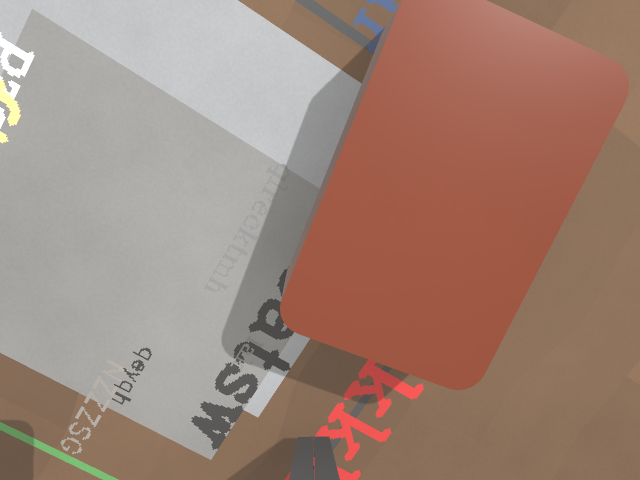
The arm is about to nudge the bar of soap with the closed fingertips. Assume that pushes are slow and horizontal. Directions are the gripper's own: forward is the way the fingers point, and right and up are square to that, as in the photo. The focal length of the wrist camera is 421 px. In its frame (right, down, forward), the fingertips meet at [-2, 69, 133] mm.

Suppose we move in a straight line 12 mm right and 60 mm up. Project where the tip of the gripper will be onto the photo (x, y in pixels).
[352, 275]

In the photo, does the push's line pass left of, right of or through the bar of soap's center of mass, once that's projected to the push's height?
Left of it

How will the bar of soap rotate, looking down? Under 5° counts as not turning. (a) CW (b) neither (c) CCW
a

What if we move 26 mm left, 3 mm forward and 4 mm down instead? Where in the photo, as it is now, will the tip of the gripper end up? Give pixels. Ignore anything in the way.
[233, 465]
